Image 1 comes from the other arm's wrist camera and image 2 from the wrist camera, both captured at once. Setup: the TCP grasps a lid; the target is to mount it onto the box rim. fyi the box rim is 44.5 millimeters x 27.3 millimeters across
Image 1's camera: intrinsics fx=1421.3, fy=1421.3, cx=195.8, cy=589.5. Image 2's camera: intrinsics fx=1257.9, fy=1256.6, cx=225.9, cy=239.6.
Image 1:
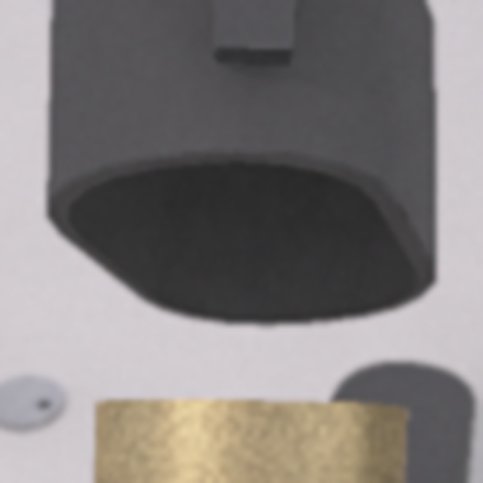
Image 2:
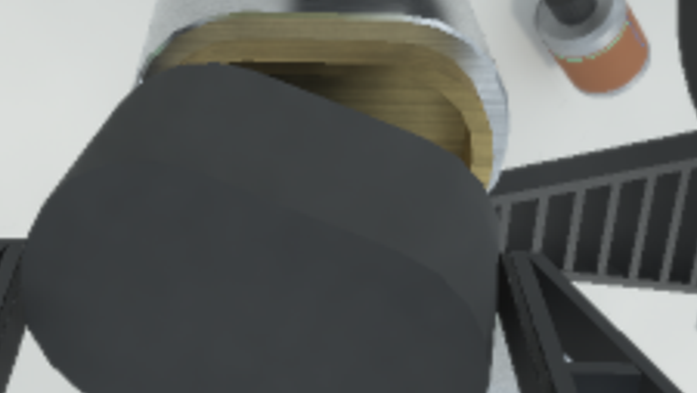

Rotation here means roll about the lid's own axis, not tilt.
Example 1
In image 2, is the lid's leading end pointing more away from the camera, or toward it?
away
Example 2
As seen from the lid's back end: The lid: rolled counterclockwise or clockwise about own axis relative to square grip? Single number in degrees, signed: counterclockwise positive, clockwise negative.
-17.2
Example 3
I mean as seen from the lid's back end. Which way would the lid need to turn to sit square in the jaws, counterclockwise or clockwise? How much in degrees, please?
counterclockwise, 17.2°
